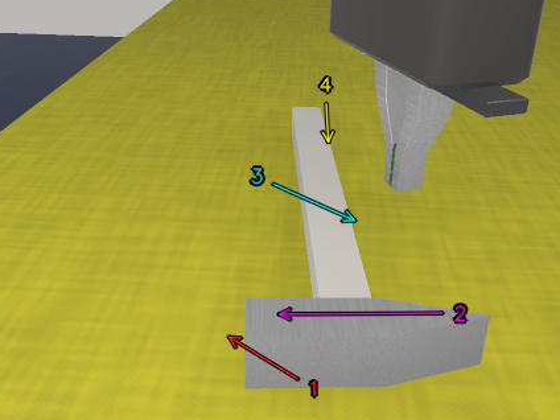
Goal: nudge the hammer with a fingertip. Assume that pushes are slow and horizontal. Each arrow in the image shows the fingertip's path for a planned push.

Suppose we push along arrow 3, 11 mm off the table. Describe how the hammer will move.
It slides, and turns clockwise by about 20° (seen from above).
